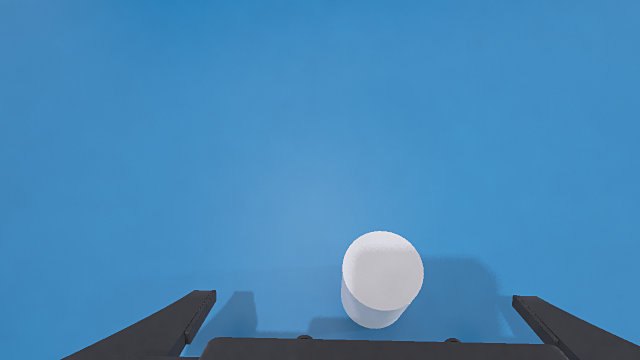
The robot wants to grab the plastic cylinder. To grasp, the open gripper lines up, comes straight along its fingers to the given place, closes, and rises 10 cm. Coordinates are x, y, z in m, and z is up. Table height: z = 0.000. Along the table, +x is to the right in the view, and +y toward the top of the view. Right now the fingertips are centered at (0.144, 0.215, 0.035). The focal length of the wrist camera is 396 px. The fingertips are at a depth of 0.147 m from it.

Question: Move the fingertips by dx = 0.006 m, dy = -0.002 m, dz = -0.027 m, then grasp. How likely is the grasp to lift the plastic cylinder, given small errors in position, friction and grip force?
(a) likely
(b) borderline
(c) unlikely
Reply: c

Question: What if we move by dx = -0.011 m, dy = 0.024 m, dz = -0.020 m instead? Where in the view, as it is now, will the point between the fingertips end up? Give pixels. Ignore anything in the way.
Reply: (332, 253)

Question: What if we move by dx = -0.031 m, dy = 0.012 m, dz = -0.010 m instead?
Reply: (282, 273)

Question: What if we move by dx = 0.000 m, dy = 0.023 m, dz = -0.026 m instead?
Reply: (356, 258)
